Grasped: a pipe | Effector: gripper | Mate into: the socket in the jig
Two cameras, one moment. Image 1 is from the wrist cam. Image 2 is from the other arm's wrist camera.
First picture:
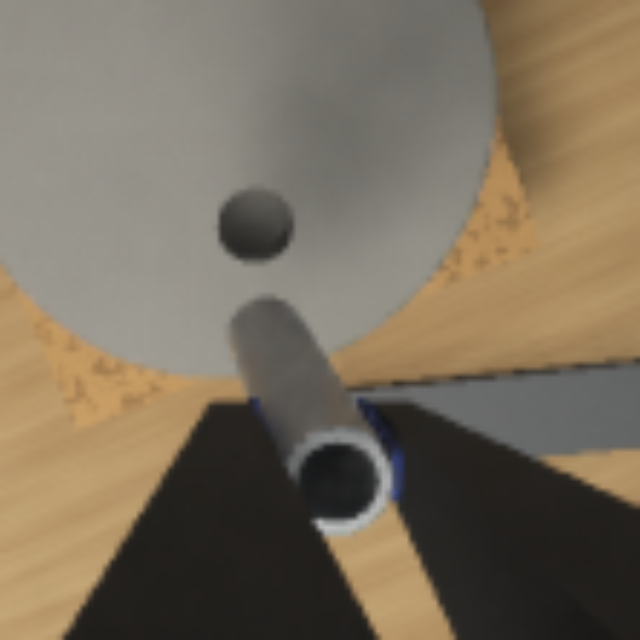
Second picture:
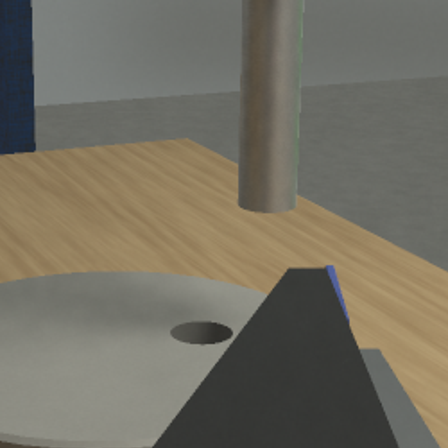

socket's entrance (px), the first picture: (255,225)
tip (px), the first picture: (266,335)
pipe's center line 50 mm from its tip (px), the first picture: (302,411)
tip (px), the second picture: (267,204)
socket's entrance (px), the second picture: (201,332)
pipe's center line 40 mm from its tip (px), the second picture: (271,36)
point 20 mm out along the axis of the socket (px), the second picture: (202,255)
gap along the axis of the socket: 33.2 mm
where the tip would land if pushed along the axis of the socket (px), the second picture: (263,334)
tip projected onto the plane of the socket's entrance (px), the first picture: (249,299)

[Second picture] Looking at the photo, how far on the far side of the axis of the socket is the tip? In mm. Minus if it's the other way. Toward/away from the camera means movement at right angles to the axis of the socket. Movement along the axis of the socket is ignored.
-0.4

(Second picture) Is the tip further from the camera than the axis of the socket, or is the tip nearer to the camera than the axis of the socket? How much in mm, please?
nearer, 0.4 mm

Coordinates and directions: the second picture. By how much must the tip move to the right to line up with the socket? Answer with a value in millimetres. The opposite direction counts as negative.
-15.2

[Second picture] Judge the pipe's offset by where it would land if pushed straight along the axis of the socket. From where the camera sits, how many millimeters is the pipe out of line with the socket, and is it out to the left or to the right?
15.2 mm, to the right

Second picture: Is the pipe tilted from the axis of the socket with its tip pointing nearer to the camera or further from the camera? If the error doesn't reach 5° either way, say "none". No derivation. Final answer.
none

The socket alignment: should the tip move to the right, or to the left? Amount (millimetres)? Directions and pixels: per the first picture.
right, 1.0 mm

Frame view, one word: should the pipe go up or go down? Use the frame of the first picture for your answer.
up

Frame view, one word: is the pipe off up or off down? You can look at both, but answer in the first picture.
down
